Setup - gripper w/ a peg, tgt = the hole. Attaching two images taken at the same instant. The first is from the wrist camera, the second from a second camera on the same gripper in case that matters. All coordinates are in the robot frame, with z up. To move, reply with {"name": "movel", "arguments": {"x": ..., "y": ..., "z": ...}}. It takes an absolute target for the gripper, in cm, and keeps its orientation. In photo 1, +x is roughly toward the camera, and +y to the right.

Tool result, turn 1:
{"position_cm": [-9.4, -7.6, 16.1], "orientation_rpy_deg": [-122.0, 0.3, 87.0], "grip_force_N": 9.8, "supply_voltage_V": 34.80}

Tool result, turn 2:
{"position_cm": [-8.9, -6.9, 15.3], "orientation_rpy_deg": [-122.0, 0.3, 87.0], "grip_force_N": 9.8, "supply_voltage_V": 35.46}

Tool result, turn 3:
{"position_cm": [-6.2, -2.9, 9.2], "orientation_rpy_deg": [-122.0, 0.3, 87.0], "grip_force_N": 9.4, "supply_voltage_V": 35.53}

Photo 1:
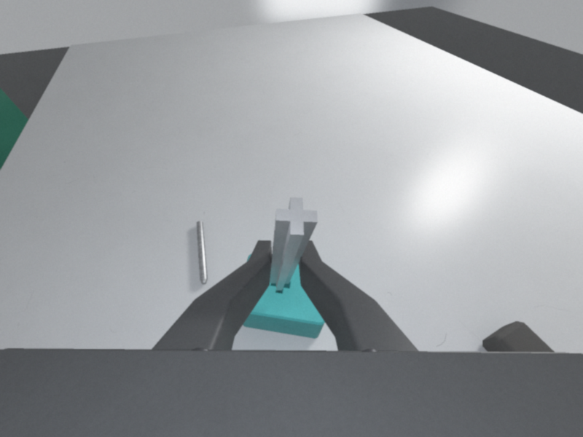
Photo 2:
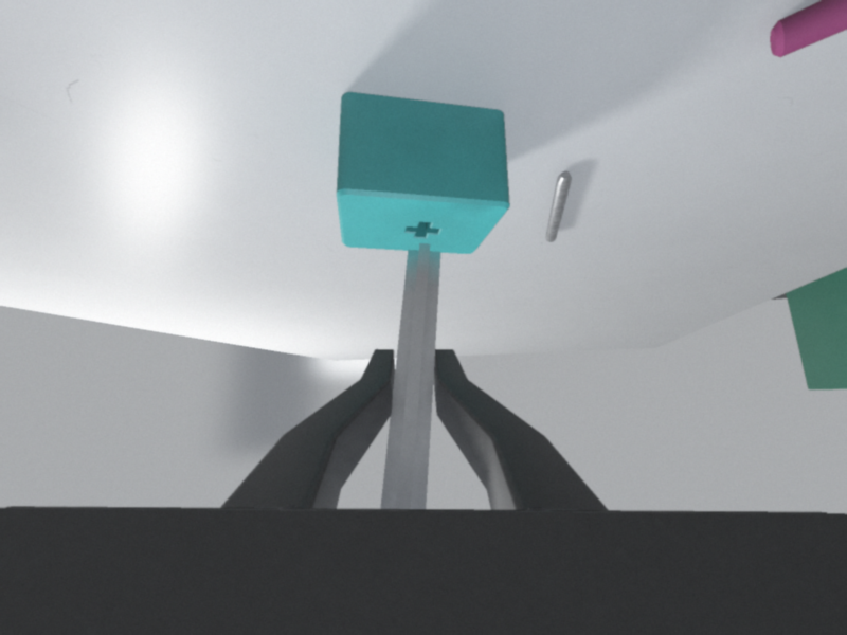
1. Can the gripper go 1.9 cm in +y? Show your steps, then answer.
Now at [-6.2, -2.9, 9.2]
Move by [0.0, 1.9, 0.0]
x: -6.2 + 0.0 = -6.2
y: -2.9 + 1.9 = -1.0
z: 9.2 + 0.0 = 9.2
Final answer: {"name": "movel", "arguments": {"x": -6.2, "y": -1.0, "z": 9.2}}
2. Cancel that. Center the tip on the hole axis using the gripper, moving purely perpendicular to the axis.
{"name": "movel", "arguments": {"x": -6.4, "y": -2.8, "z": 9.2}}
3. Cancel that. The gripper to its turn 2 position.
{"name": "movel", "arguments": {"x": -8.9, "y": -6.9, "z": 15.3}}
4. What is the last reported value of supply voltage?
35.53 V
